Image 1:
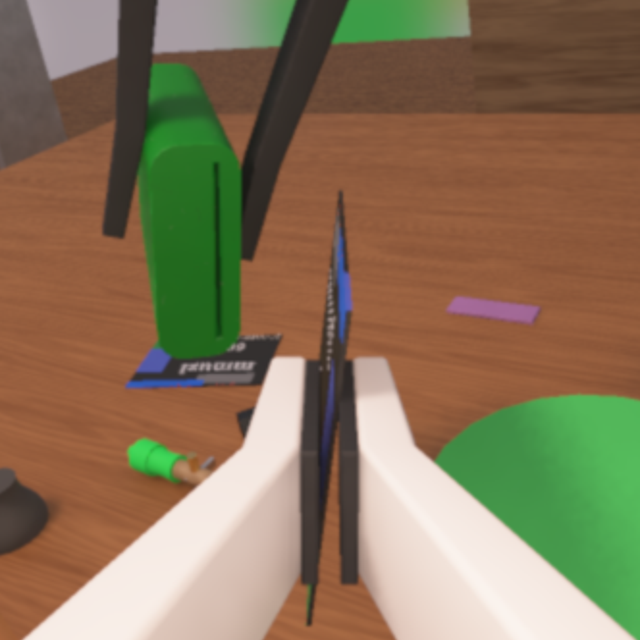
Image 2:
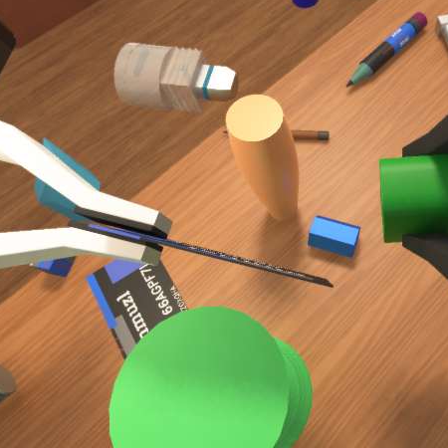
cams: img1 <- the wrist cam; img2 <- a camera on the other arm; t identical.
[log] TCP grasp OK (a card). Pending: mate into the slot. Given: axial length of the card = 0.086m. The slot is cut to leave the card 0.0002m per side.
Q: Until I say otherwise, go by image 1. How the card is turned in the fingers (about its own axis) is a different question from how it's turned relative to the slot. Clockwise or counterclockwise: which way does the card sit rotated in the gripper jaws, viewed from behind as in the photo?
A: Clockwise
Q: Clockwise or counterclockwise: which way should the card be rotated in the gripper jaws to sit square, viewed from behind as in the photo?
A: Counterclockwise
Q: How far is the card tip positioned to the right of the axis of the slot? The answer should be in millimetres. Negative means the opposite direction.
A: 23.2
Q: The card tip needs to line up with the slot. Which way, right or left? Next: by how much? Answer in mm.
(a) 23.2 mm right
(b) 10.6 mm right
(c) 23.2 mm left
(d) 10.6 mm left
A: c
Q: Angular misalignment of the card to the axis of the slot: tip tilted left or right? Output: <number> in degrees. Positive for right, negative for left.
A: 11
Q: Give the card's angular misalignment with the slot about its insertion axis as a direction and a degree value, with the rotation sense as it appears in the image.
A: clockwise 5 deg
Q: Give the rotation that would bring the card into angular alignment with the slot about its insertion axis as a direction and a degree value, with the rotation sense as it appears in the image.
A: anticlockwise 5 deg
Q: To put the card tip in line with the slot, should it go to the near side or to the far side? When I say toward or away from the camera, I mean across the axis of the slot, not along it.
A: near side
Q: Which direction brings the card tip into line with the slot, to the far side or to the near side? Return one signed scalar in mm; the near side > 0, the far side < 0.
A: 9.4
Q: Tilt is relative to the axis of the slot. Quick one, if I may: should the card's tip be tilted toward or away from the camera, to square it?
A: Toward
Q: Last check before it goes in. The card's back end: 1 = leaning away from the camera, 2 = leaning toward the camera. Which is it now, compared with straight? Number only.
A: 2
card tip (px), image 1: (328, 291)
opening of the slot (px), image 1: (218, 255)
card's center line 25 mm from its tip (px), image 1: (328, 327)
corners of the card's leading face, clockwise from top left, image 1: (338, 194), (341, 195), (319, 381), (315, 381)
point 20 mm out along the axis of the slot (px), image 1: (229, 292)
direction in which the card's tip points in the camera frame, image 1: [0.00, -0.24, 0.97]
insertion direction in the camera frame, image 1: [-0.27, -0.42, 0.86]
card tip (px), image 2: (329, 282)
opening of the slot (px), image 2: (382, 219)
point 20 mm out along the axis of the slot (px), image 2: (335, 222)
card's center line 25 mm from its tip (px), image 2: (270, 267)
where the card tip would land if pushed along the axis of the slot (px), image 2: (386, 279)
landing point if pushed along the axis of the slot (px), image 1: (306, 249)
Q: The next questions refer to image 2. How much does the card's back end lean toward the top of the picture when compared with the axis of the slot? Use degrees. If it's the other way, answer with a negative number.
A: 17
